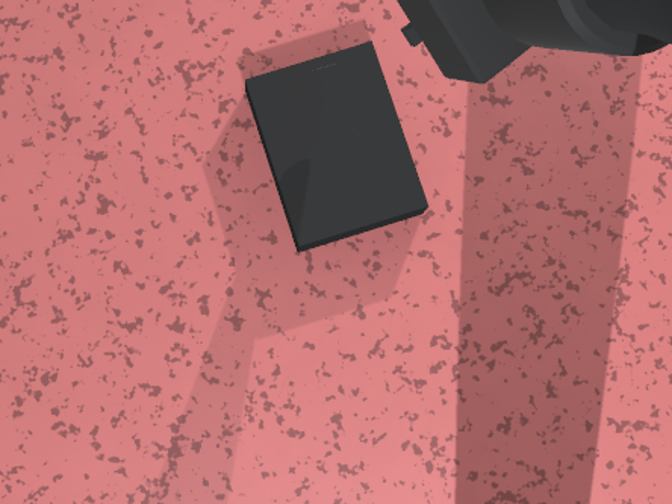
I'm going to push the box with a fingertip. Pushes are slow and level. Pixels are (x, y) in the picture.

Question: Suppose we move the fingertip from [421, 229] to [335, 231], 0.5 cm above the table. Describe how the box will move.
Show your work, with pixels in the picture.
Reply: In the picture, it goes mostly left.
The center of mass is at [334, 147].
The push's line passes below the center of mass.
Pushing left, below the center of mass, turns it clockwise.
Answer: It slides, and turns clockwise by about 10° (seen from above).
